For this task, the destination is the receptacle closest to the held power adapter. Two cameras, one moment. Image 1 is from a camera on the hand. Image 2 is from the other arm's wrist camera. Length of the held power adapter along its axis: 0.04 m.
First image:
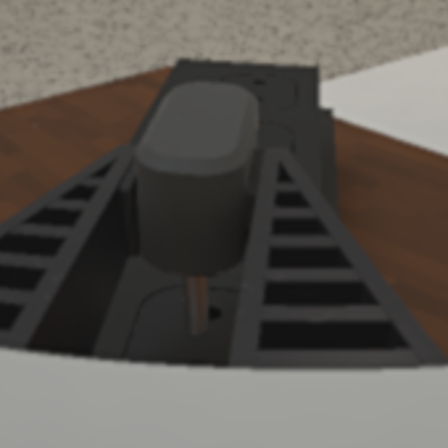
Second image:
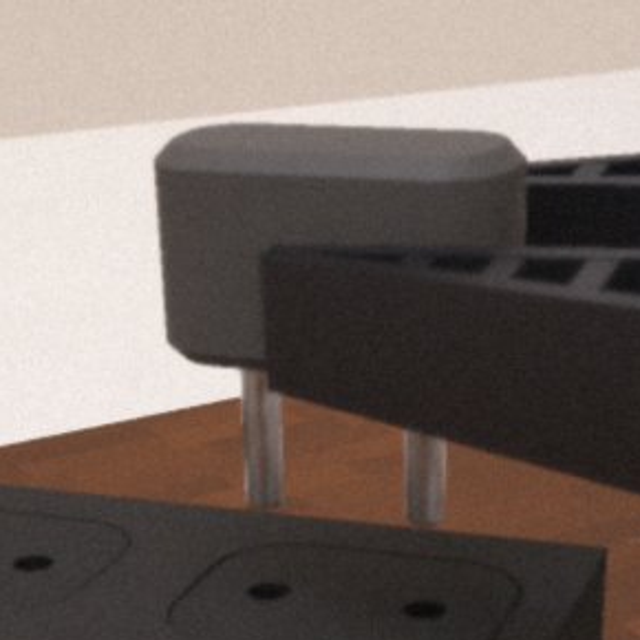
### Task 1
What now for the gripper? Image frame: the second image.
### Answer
It's lined up and straight, so guide it straight in.
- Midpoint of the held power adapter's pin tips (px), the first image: x=203, y=299
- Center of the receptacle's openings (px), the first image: x=204, y=340
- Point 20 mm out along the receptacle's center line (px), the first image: x=202, y=260
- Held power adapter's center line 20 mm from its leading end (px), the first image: x=202, y=213
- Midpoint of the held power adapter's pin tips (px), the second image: x=344, y=512
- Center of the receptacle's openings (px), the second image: x=345, y=600
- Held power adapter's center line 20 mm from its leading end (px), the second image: x=340, y=333
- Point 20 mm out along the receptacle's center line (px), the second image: x=342, y=431
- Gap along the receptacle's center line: 10.7 mm
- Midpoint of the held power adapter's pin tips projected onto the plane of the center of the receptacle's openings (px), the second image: x=346, y=600
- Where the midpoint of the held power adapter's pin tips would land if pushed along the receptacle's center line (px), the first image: x=204, y=340
